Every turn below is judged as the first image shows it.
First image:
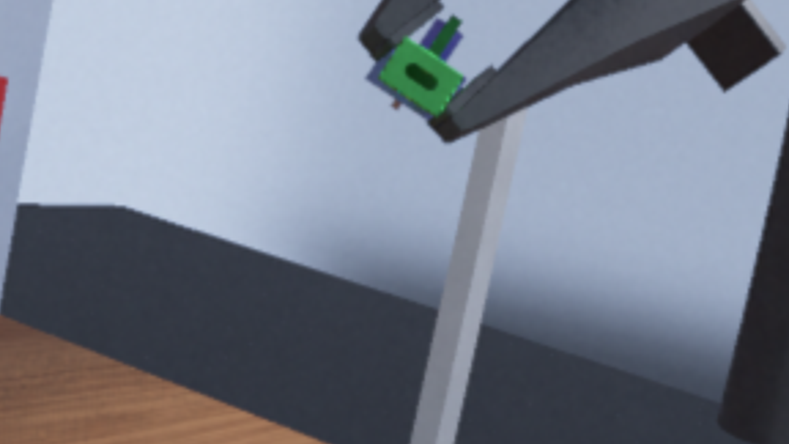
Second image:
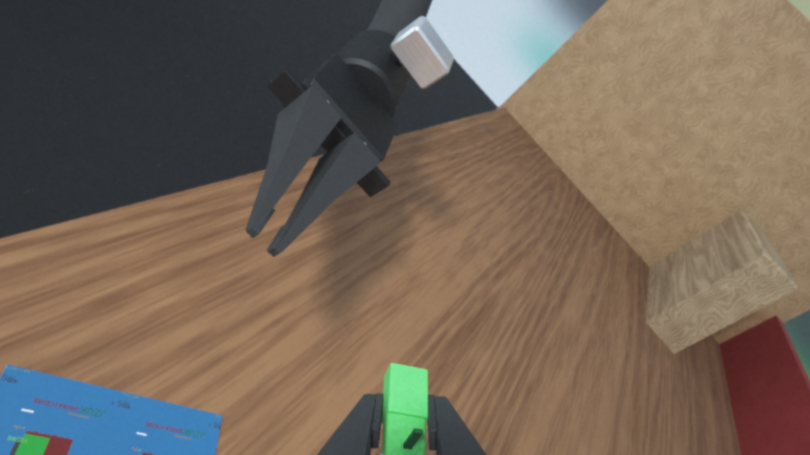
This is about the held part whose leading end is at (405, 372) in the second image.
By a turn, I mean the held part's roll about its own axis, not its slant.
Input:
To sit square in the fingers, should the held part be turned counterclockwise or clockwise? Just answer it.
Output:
Clockwise
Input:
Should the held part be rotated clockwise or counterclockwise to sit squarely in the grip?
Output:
Clockwise
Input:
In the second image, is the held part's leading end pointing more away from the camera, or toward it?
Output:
Away
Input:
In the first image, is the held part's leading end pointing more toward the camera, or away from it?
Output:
Toward
